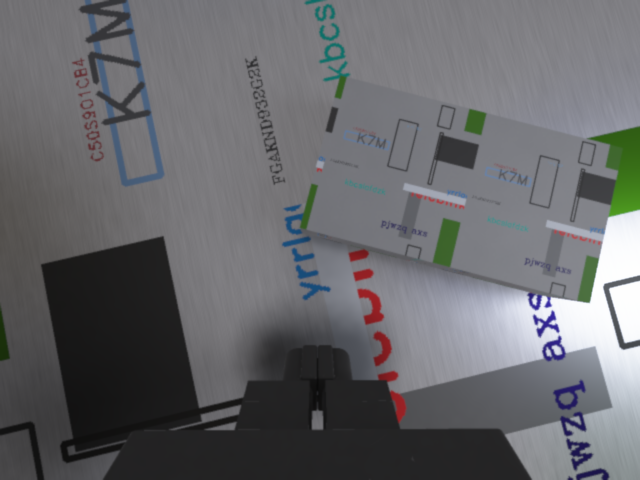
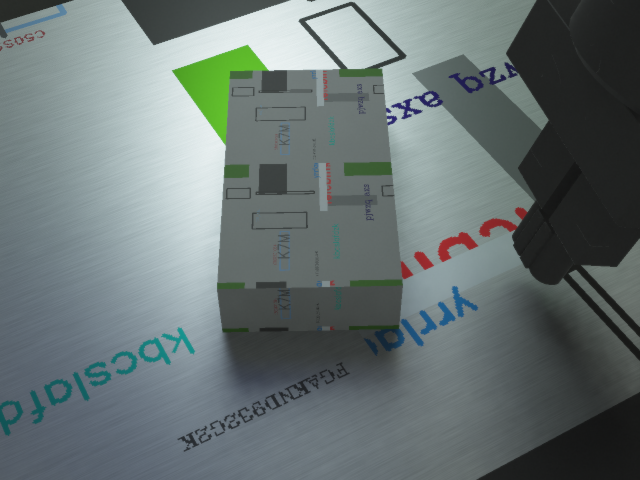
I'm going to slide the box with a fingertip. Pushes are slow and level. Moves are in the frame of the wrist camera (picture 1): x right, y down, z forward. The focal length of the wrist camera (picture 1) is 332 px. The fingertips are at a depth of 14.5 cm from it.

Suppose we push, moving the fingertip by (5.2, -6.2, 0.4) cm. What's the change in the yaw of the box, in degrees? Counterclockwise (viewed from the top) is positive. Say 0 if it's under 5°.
0

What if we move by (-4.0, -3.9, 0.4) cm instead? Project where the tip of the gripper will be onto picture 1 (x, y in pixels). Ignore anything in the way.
(226, 270)
